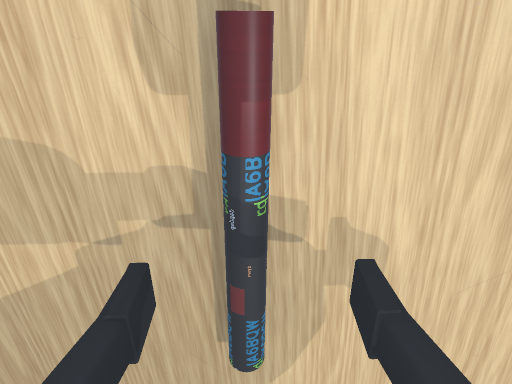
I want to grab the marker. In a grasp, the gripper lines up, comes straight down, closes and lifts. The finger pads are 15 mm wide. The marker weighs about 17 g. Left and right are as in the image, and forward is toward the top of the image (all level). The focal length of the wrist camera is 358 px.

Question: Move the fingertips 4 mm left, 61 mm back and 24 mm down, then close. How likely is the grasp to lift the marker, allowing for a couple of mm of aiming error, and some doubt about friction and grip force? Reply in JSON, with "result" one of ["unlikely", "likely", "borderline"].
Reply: {"result": "likely"}

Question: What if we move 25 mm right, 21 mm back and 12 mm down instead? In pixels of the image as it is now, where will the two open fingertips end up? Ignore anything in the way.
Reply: (235, 304) and (403, 301)

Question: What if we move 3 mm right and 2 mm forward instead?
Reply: (162, 280) and (362, 276)

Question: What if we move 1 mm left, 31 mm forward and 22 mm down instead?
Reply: (153, 165) and (342, 163)

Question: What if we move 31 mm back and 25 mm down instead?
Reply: (177, 301) and (327, 299)
